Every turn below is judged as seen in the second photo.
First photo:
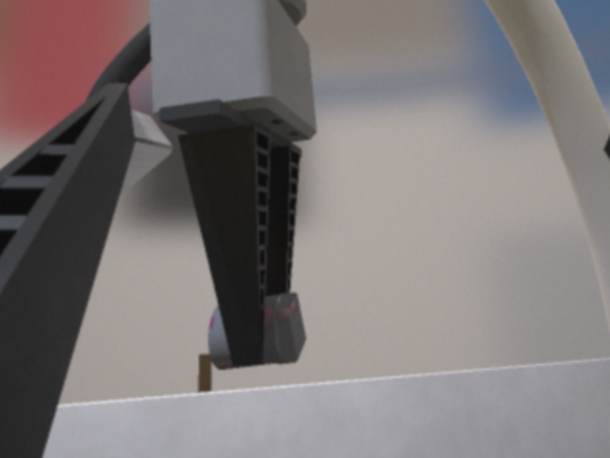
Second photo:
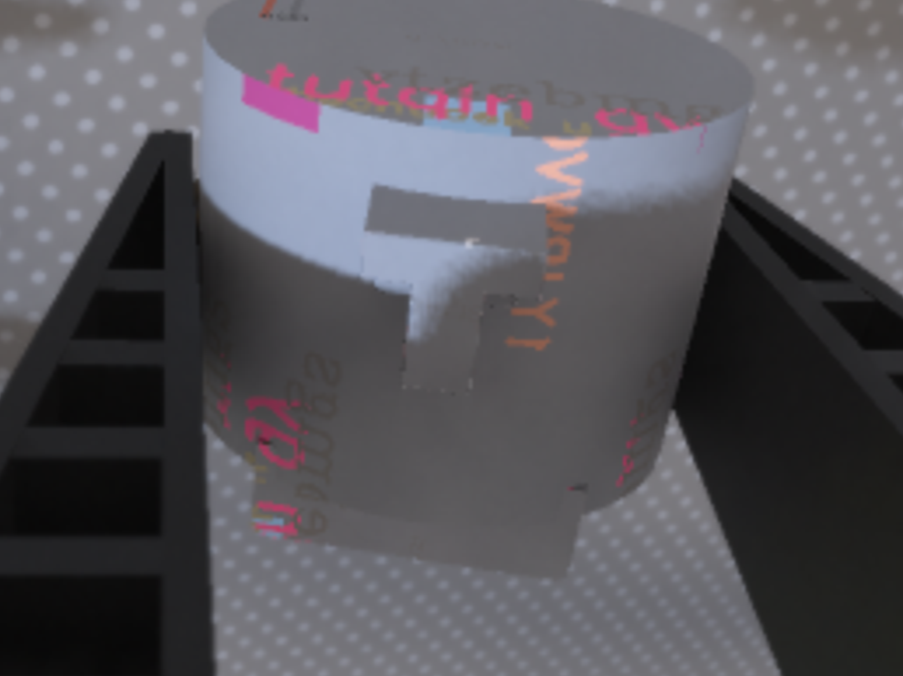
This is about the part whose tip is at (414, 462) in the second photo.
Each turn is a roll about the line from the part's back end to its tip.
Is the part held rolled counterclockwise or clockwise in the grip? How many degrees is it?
Clockwise, 13 degrees
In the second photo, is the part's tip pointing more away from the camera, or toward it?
Away
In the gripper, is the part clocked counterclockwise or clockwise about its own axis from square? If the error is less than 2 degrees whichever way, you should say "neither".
Clockwise
